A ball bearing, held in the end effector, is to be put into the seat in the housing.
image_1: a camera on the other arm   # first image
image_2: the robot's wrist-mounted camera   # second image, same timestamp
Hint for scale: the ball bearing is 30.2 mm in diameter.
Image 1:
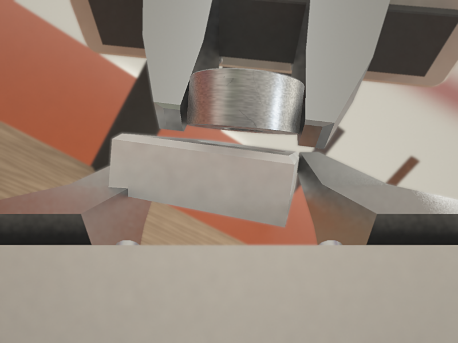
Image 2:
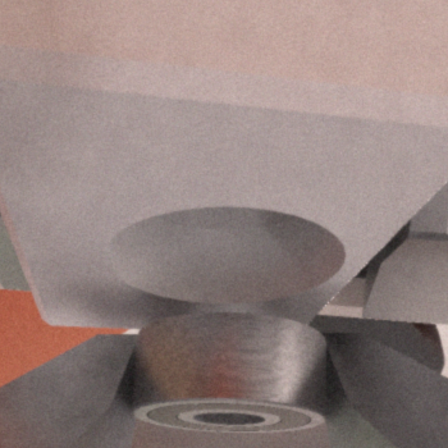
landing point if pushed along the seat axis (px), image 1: (240, 147)
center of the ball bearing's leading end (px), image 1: (242, 129)
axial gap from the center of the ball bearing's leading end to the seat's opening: 5 mm
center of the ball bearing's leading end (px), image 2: (231, 343)
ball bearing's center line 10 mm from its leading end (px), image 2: (229, 404)
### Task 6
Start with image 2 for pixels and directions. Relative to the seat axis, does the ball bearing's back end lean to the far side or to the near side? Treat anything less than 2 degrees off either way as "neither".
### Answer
neither
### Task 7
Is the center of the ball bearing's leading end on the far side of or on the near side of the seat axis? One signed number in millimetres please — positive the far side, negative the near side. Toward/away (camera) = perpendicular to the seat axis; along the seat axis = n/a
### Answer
21
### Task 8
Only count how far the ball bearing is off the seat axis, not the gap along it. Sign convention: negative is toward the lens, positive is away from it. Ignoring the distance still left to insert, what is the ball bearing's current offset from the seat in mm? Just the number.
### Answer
21
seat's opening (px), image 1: (241, 145)
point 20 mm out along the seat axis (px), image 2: (225, 415)
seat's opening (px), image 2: (225, 264)
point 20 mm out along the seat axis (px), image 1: (248, 87)
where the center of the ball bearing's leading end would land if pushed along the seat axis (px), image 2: (231, 314)
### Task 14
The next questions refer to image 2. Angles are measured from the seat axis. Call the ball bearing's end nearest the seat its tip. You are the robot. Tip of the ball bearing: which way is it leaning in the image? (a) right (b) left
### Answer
a
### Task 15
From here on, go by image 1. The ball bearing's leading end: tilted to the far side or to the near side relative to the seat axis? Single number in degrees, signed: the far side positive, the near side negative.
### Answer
-1
